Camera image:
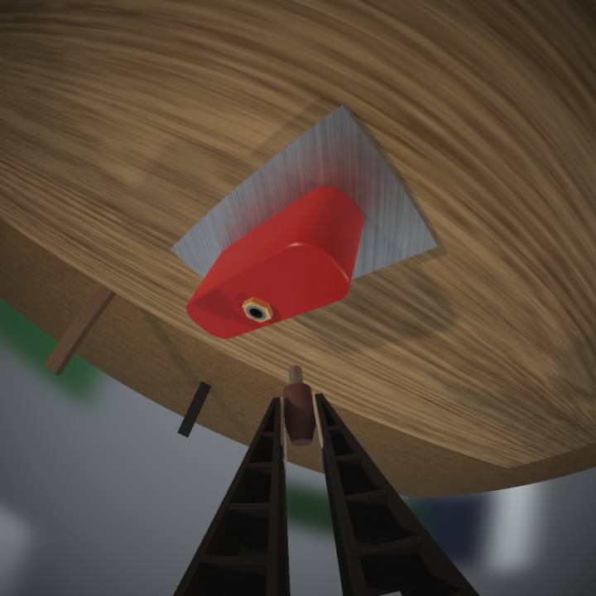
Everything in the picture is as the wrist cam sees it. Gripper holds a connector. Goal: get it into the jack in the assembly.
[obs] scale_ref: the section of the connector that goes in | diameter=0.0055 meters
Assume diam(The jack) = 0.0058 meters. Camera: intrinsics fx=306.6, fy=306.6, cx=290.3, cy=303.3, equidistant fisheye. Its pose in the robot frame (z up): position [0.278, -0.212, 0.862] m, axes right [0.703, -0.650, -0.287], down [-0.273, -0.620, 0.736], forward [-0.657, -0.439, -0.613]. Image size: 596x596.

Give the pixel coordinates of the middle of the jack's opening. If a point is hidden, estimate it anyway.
[256, 313]

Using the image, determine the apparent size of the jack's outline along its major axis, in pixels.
14 px

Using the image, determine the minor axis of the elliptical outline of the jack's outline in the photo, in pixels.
8 px

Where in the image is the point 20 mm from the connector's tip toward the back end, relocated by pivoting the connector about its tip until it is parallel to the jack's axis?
[280, 411]

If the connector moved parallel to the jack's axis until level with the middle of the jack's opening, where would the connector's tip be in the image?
[301, 348]

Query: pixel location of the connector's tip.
[295, 367]

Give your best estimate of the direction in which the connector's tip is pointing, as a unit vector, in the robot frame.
[-0.34, 0.15, -0.93]

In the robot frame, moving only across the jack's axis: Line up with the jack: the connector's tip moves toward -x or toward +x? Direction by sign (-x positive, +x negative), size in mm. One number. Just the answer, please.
2.4

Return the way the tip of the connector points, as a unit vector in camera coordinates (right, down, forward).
[-0.07, -0.68, 0.73]

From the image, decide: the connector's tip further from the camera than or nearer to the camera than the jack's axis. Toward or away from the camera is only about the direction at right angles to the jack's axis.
further

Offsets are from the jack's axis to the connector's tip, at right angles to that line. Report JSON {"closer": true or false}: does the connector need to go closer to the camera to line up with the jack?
{"closer": true}

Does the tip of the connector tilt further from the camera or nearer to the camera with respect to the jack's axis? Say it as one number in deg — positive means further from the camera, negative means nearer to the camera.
12

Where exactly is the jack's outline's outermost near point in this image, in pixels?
[257, 309]

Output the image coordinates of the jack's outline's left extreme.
[249, 310]

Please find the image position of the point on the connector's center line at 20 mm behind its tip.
[298, 410]

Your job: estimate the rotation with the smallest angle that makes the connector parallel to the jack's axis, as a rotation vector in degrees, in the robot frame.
[-9, -20, 0]

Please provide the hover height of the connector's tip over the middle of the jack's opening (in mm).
10.2 mm

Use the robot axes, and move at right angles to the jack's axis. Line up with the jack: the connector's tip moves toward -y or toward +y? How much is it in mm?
+y, 25.9 mm
